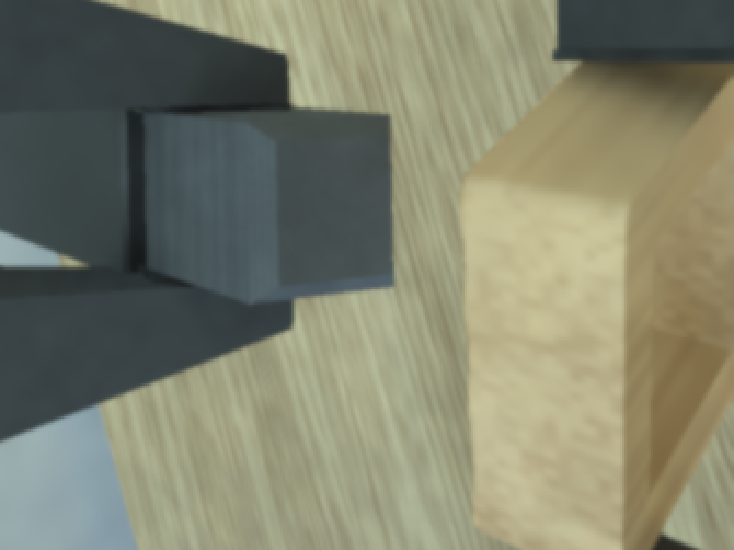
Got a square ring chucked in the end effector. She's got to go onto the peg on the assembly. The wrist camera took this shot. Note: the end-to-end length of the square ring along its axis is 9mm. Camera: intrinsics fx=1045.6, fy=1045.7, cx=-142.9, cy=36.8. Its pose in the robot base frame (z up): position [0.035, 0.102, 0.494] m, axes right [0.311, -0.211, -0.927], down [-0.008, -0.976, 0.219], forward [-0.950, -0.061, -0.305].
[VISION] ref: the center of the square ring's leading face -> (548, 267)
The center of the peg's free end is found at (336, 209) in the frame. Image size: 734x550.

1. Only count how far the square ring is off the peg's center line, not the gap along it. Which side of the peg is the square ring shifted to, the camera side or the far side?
The camera side, 4 mm.

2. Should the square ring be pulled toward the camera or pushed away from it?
pushed

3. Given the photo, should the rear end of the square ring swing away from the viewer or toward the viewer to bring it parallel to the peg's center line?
toward

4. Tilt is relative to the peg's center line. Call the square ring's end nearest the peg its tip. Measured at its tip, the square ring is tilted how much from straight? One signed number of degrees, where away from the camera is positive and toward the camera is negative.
-22°

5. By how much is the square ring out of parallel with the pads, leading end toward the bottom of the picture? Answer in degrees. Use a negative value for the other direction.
-6

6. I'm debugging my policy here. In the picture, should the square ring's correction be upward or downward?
Upward

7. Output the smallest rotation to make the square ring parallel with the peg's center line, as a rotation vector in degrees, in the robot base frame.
[0, -19, 11]

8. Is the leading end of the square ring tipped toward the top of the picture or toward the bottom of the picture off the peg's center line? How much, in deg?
up, 2°

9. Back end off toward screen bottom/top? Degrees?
Toward screen bottom, 2°

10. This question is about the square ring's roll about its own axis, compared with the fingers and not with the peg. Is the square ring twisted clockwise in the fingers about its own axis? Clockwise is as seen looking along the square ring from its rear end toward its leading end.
no

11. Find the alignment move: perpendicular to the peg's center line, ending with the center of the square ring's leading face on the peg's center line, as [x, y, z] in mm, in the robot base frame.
[0.0, -0.5, -3.9]

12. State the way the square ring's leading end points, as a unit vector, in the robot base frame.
[-0.93, 0.19, 0.31]

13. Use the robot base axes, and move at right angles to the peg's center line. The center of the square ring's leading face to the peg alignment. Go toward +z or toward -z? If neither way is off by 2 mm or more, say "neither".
-z

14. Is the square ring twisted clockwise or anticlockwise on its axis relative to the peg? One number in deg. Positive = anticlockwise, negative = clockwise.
18

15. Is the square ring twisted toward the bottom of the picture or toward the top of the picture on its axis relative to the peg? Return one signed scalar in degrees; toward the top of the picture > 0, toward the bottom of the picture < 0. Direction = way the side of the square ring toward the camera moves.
-18

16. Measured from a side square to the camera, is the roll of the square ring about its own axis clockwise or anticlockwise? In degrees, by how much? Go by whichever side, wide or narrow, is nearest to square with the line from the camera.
anticlockwise, 33°

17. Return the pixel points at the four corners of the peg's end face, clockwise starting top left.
(275, 142), (390, 135), (394, 274), (278, 287)

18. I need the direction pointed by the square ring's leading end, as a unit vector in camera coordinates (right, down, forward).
[-0.62, -0.11, 0.78]

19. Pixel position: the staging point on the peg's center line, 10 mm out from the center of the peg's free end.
(414, 225)

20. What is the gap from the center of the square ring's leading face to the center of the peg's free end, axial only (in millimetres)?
27 mm

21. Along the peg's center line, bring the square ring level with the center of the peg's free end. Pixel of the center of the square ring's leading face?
(304, 215)
